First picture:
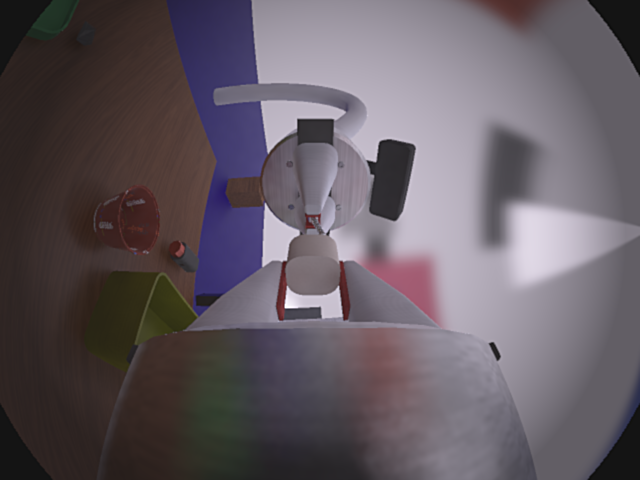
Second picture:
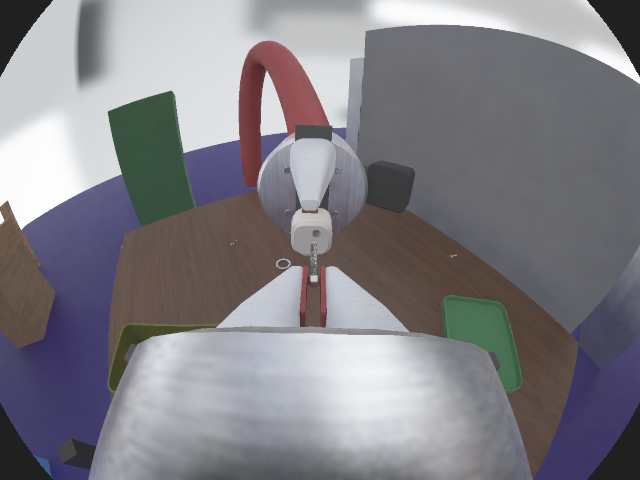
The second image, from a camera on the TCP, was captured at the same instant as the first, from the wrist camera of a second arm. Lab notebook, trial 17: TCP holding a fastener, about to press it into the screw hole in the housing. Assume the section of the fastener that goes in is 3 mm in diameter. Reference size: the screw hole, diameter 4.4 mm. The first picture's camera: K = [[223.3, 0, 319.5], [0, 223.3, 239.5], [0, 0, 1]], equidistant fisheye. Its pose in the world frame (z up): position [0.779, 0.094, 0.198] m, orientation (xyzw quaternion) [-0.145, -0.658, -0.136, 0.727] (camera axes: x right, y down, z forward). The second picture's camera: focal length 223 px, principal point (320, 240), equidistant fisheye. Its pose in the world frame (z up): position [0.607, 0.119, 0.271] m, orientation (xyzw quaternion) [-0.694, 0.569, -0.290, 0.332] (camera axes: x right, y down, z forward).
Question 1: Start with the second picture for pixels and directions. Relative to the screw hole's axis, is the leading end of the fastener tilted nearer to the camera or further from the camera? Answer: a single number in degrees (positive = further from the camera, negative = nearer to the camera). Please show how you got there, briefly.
If it were straight, the fastener would be seen about 35° from end-on
It's seen about 51° from end-on
Its back end leans 51 - 35 = 16° further from the camera, so its leading end points nearer to the camera
=> -16

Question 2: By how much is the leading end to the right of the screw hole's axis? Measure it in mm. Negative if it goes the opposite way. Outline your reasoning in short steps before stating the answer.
Leading end at (313, 244), screw hole at (316, 233)
Gap along the axis ≈ 10.5 mm
Pushed straight in, it lands at (314, 231)
Its miss has a component of 2.4 px to the left
Scale that way ≈ 2.09 px/mm
Offset = 2.4 / 2.09 = 1.1 mm
=> -1.1

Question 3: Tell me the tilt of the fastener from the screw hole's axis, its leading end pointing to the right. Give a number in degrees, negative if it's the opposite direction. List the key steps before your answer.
Leading end at (313, 244)
20 mm back along its center line: (313, 284)
If it were straight, that would be at (312, 275)
The difference has a component of 1.3 px to the right
At about 2.66 px/mm, that's 1.3 / 2.66 = 0.5 mm
Its back end leans asin(0.5 / 20) = 1° that way, so its leading end points to the left
=> -1
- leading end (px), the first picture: (323, 236)
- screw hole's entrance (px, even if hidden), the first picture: (322, 247)
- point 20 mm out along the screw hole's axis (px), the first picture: (320, 224)
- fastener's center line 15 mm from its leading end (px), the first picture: (314, 221)
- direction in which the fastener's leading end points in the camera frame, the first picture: [0.29, 0.55, -0.78]
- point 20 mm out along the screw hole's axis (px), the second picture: (316, 260)
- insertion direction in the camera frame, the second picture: [-0.01, -0.56, 0.83]
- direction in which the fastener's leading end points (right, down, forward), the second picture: [-0.02, -0.76, 0.65]
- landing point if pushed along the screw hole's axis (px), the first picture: (324, 249)
